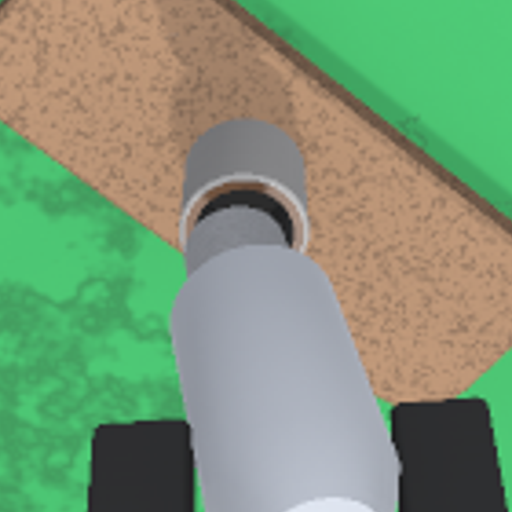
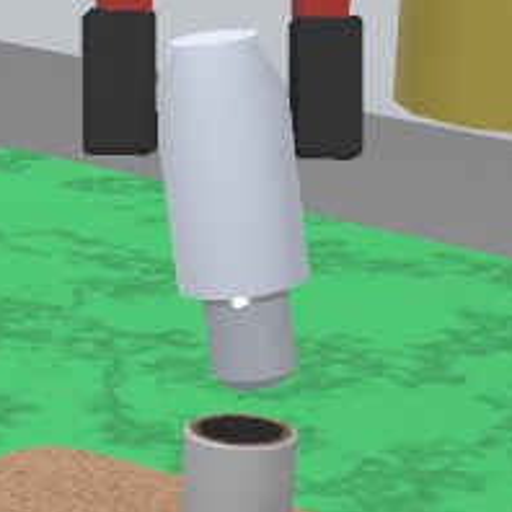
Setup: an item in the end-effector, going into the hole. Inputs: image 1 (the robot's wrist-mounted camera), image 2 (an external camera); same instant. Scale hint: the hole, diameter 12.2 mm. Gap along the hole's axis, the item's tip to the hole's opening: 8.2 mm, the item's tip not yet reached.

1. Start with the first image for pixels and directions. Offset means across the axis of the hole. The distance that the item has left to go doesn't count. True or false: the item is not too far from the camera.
True

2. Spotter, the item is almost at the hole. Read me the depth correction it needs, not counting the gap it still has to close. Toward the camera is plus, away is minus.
-4 mm

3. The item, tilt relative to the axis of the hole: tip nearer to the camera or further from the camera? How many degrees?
nearer, 1°

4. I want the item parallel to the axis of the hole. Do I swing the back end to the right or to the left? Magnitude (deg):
left, 10°

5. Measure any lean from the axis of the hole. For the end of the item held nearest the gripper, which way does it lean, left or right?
right
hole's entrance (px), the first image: [244, 233]
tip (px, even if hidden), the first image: [232, 243]
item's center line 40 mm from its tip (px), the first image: [304, 493]
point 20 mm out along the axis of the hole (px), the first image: [243, 332]
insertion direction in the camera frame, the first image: [-0.01, -0.32, 0.95]
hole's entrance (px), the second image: [241, 429]
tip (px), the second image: [256, 381]
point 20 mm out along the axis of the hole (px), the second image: [248, 290]
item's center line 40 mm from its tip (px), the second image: [220, 90]
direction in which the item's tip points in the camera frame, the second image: [0.11, 0.93, 0.34]
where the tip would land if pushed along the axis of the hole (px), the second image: [253, 438]
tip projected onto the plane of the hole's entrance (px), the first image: [233, 206]

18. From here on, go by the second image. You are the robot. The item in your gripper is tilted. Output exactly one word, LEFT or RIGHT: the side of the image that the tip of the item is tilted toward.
RIGHT
